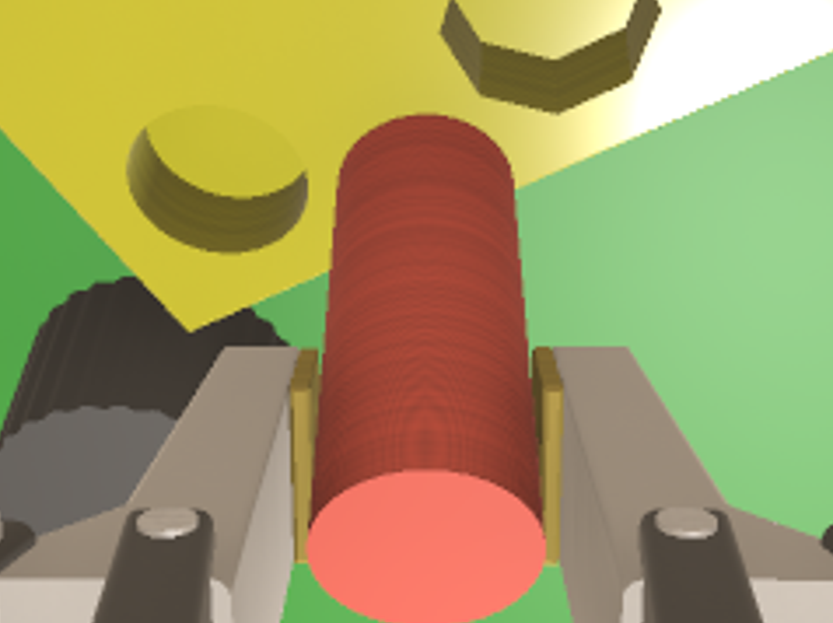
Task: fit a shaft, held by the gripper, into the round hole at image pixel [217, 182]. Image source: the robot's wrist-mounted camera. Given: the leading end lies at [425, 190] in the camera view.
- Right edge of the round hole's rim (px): [307, 198]
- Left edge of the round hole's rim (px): [126, 166]
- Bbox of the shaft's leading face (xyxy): [337, 114, 513, 260]
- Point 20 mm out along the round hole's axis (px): [194, 270]
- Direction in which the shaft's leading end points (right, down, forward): [0.02, -0.66, 0.76]
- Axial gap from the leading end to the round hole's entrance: 6.3 mm
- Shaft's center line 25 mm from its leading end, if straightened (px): [416, 309]
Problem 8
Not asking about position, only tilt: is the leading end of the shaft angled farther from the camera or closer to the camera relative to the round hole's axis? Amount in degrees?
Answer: 2.6 degrees farther
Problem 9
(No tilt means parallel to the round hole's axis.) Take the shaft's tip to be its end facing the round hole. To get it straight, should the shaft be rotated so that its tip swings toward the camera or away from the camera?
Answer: Toward the camera
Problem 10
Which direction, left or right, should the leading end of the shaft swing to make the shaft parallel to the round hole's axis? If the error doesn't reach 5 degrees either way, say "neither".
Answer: neither
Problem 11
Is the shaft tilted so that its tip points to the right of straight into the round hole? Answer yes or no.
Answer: no
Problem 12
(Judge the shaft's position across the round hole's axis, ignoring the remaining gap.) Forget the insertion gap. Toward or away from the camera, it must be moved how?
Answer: Away from the camera
